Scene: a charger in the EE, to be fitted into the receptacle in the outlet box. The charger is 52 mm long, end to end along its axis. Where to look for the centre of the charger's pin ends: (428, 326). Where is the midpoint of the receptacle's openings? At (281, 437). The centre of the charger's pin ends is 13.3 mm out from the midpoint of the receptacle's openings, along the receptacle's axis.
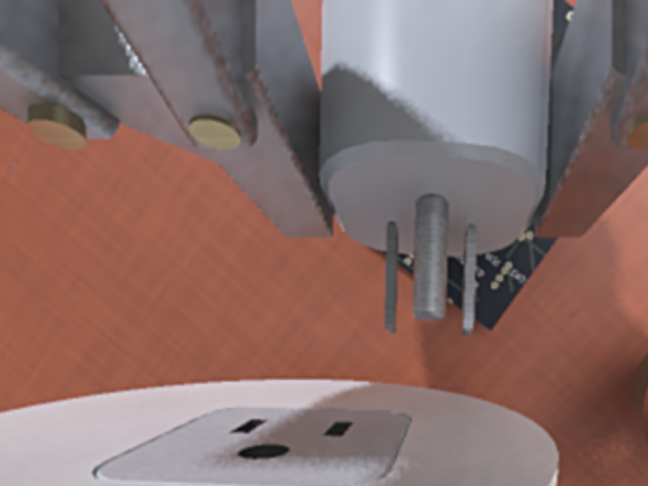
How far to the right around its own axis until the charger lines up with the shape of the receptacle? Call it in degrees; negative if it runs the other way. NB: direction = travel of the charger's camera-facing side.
-4
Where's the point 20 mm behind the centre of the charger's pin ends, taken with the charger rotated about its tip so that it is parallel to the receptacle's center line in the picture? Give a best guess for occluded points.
(430, 183)
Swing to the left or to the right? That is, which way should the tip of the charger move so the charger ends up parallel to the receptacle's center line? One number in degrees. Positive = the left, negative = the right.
-3
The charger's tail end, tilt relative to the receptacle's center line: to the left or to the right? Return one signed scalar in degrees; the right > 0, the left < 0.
3
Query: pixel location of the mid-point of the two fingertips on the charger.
(433, 182)
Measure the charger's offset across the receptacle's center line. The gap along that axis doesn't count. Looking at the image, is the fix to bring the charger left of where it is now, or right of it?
The fix is to bring it left.
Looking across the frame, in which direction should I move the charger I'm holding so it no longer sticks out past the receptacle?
To the left.
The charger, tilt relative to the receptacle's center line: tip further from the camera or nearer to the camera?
nearer
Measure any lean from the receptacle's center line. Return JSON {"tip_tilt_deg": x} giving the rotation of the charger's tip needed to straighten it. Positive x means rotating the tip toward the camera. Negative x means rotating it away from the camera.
{"tip_tilt_deg": -14}
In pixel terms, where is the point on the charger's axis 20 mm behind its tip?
(432, 195)
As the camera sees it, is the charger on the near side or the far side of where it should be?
the far side
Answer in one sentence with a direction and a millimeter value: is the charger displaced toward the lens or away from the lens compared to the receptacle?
It is displaced 14 mm away from the lens.
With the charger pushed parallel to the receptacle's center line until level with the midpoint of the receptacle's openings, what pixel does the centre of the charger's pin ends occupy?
(427, 409)
